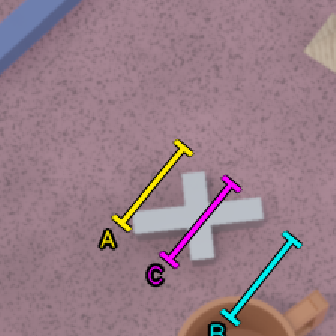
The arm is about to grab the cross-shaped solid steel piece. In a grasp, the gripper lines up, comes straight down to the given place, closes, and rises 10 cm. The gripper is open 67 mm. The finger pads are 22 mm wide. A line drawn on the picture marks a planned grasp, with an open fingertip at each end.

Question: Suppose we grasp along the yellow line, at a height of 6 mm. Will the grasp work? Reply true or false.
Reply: false
